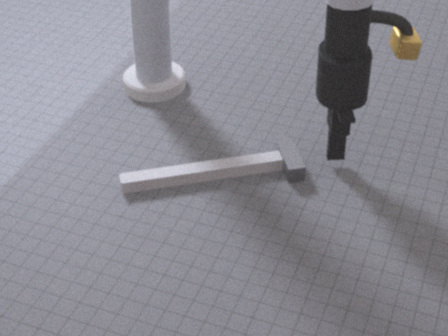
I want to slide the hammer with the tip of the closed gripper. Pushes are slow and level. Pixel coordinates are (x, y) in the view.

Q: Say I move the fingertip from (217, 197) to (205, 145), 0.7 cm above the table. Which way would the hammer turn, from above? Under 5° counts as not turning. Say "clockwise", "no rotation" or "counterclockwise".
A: clockwise

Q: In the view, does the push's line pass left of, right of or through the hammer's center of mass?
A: Left of it

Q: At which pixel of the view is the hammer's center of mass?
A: (277, 160)

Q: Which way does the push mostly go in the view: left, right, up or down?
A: up
